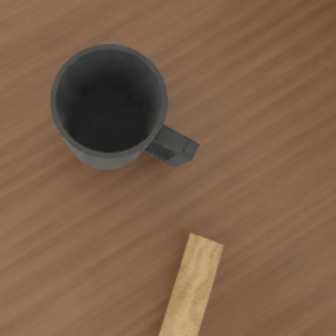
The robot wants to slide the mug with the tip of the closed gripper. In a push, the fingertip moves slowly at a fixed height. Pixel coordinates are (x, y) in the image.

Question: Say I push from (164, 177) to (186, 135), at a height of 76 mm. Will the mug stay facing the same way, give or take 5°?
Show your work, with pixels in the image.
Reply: In the image, it goes mostly up.
The center of mass is at (115, 121). Projected to the push's height, it's at (116, 111).
The push's line passes right of the center of mass.
Pushing up, right of the center of mass, turns it counterclockwise.
Answer: No
